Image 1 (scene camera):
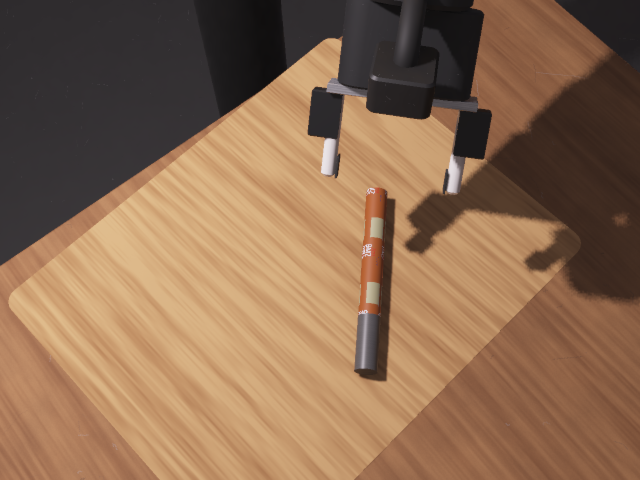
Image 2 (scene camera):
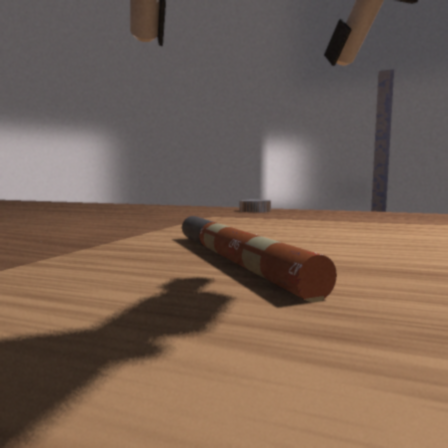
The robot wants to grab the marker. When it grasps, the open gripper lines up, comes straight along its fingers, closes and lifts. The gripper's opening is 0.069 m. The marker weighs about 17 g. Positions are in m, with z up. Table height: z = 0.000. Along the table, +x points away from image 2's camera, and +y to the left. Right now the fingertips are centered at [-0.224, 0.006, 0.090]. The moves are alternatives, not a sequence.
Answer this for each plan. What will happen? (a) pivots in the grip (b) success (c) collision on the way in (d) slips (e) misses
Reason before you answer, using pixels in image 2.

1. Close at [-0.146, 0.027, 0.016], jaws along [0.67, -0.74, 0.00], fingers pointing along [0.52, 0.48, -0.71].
Open fingertips: [160, 223] and [244, 215]
Their height above the table: 0.016 m
Way in: clear.
The fingers overlap it by 0.004 m from their tips.
They meet a corner or a slope.
That's too steep for friction to hold.
Answer: d

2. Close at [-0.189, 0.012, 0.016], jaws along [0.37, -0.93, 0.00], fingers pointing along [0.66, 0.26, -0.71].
Open fingertips: [165, 232] and [289, 226]
Their height above the table: 0.016 m
Way in: clear.
The fingers overlap it by 0.005 m from their tips.
They meet a corner or a slope.
That's too steep for friction to hold.
Answer: d

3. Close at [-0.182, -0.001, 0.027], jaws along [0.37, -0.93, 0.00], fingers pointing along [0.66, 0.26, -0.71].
Open fingertips: [193, 208] and [309, 205]
Their height above the table: 0.027 m
Way in: clear.
Between the pads: nothing. They close 0.011 m to the side of it.
Answer: e

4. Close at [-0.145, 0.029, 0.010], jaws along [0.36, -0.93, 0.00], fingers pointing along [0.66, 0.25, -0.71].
Open fingertips: [150, 231] and [252, 226]
Their height above the table: 0.010 m
Way in: clear.
The fingers overlap it by 0.013 m from their tips.
Width at the pads: 0.015 m
Once gripped, the pads press on it head-on.
Weight: about 17 g
Center of mass: [232, 243]
The pads can hold that.
Answer: b

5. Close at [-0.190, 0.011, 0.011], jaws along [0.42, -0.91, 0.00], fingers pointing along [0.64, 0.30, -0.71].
Open fingertips: [168, 243] and [288, 234]
Their height above the table: 0.011 m
Way in: clear.
The fingers overlap it by 0.012 m from their tips.
Width at the pads: 0.015 m
Once gripped, the pads press on it head-on.
Weight: about 17 g
Center of mass: [232, 243]
The pads can hold that.
Answer: b
